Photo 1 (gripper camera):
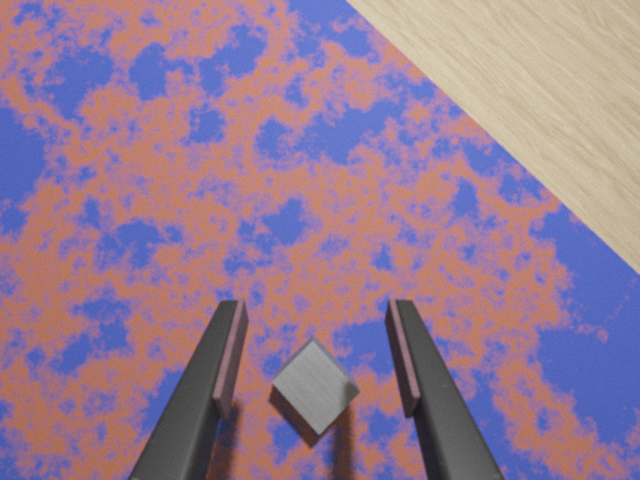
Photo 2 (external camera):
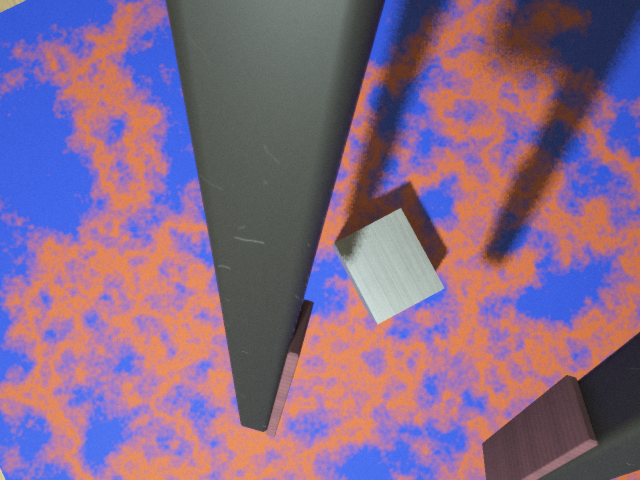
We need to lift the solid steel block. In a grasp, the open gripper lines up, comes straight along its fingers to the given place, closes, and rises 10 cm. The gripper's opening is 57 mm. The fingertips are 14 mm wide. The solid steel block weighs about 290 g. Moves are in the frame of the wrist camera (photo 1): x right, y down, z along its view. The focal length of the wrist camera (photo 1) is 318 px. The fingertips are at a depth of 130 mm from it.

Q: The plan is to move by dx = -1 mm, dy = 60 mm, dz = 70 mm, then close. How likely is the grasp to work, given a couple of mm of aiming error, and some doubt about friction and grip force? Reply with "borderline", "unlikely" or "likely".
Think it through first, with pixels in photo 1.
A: Open fingertips: (270, 381) and (361, 380)
Their height above the table: 15 mm
Way in: clear.
The fingers overlap it by 25 mm from their tips.
Width at the pads: 51 mm
Once gripped, the pads press on it head-on.
Weight: about 290 g
Center of mass: (315, 380)
The pads can hold that.
Answer: likely

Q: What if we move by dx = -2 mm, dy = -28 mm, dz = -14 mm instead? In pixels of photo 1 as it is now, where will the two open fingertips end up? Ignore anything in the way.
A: (232, 240) and (388, 240)

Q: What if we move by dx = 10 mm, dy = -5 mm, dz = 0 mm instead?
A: (272, 298) and (410, 298)

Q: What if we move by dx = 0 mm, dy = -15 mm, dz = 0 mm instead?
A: (247, 273) and (386, 273)

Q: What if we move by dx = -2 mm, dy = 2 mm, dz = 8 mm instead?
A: (245, 309) and (376, 309)
